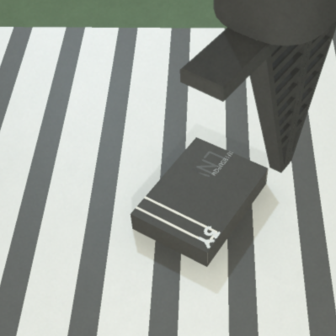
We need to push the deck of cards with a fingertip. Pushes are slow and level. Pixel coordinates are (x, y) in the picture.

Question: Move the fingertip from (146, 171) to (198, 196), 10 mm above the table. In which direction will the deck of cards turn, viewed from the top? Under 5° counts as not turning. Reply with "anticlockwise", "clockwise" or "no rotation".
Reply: no rotation
